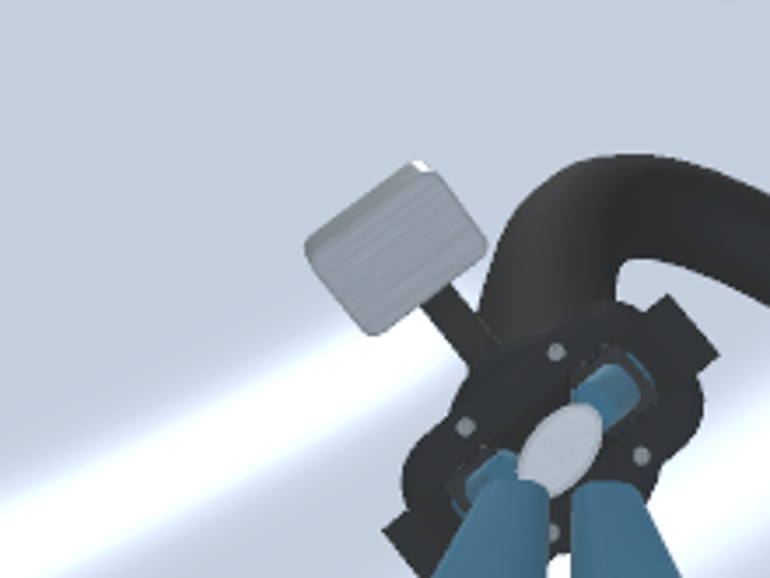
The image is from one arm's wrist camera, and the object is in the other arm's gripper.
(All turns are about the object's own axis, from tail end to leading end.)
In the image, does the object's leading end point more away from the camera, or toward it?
Toward
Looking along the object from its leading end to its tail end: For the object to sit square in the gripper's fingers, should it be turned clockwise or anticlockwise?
Clockwise
